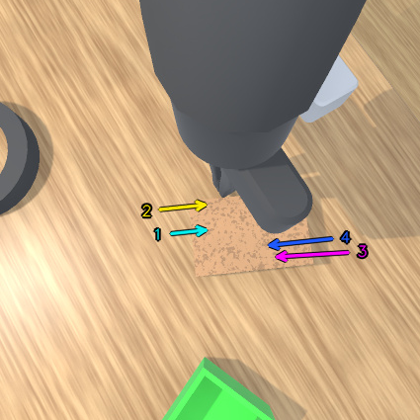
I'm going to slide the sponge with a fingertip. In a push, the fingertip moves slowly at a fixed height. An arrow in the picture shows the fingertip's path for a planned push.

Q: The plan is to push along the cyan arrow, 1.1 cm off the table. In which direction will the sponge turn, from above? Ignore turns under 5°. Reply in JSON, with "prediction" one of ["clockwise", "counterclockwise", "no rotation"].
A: {"prediction": "no rotation"}
